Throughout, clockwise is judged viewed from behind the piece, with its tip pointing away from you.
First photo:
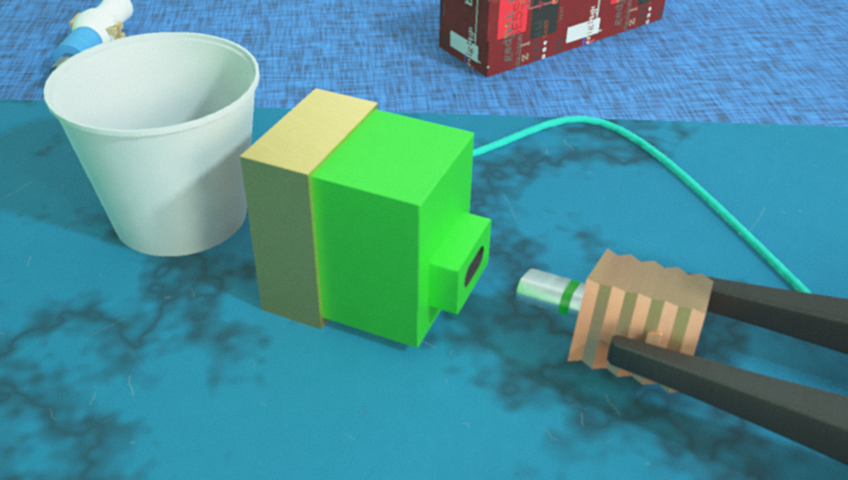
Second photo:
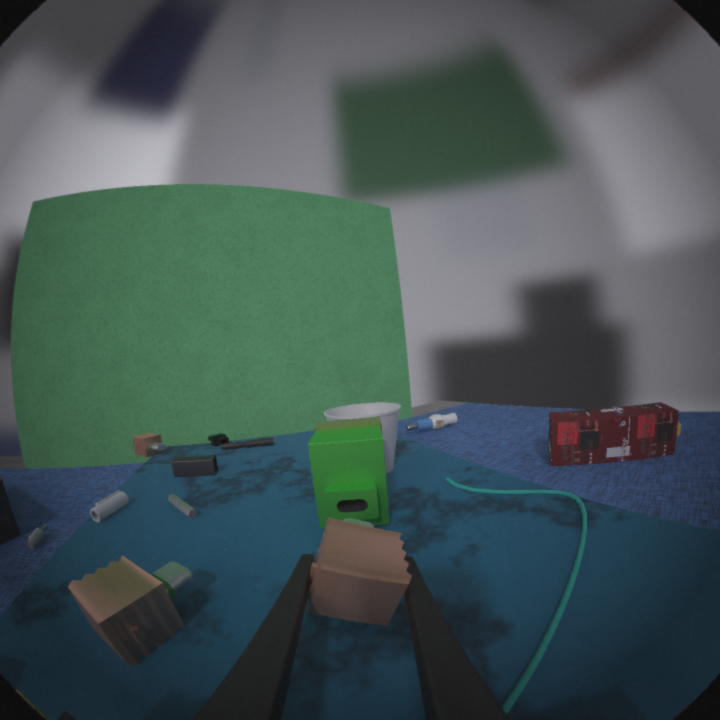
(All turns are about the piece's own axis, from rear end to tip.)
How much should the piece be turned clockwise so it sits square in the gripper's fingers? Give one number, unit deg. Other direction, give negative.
-14

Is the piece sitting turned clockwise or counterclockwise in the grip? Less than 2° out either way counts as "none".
Clockwise
